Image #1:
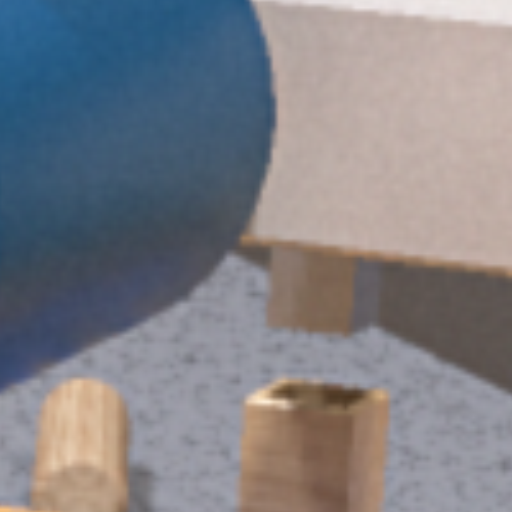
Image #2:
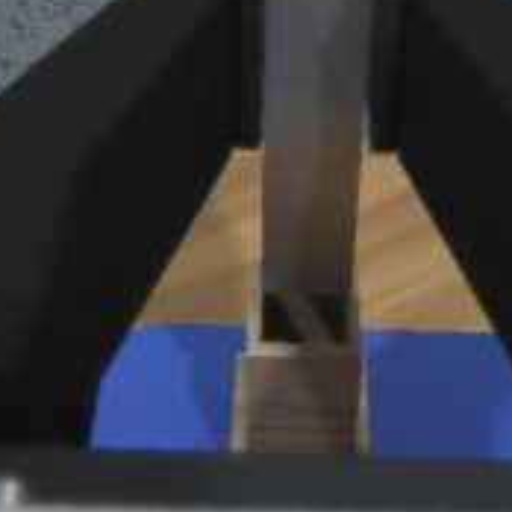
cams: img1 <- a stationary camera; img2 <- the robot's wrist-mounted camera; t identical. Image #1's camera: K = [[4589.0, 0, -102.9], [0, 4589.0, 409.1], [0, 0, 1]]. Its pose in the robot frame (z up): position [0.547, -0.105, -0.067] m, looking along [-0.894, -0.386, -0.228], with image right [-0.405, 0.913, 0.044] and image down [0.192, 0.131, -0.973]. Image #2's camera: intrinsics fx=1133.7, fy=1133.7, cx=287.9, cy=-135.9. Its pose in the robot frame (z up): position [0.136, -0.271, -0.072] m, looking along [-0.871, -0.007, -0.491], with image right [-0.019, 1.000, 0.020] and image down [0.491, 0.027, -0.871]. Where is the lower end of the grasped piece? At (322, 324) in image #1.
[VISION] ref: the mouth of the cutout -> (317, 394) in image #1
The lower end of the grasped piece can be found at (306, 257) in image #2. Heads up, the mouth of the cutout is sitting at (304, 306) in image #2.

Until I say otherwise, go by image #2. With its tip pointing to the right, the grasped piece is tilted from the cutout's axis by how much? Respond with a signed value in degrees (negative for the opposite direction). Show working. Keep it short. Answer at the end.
Tip at (306, 257)
30 mm back along its center line: (315, 56)
If it were straight, that would be at (314, 57)
The difference has a component of 0.6 px to the right
At about 9.55 px/mm, that's 0.6 / 9.55 = 0.1 mm
Its upper end leans asin(0.1 / 30) = 0° that way
So: 0
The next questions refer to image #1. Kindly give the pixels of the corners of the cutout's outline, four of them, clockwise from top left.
(260, 396), (290, 380), (374, 391), (346, 408)
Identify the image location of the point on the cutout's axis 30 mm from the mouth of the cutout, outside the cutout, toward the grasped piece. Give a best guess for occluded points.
(334, 143)
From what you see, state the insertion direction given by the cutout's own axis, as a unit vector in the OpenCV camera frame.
[-0.04, 0.97, 0.23]
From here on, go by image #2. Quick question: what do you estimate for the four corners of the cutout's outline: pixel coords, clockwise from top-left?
(262, 270), (347, 272), (349, 345), (259, 342)
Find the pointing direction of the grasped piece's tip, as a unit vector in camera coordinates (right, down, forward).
[-0.02, 0.87, 0.49]
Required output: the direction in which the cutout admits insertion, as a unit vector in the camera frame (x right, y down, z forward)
[-0.02, 0.87, 0.49]
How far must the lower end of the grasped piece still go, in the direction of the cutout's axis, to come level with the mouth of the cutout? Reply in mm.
8.4 mm
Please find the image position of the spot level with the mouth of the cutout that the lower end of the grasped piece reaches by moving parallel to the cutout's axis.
(304, 306)
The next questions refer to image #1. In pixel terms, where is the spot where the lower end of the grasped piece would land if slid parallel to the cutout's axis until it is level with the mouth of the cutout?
(317, 394)
